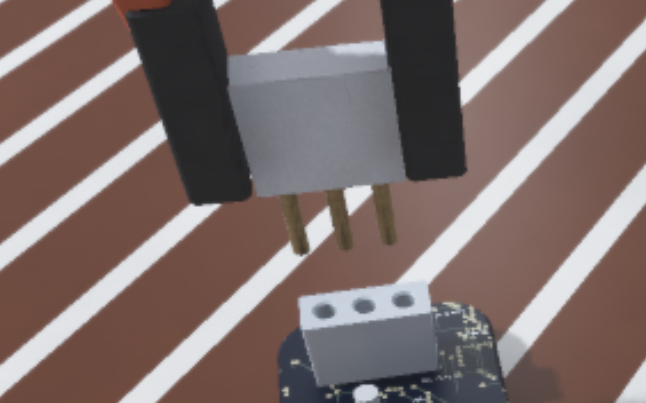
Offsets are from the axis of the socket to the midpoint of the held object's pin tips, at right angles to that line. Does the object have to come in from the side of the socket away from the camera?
No
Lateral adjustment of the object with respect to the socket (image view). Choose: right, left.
Right
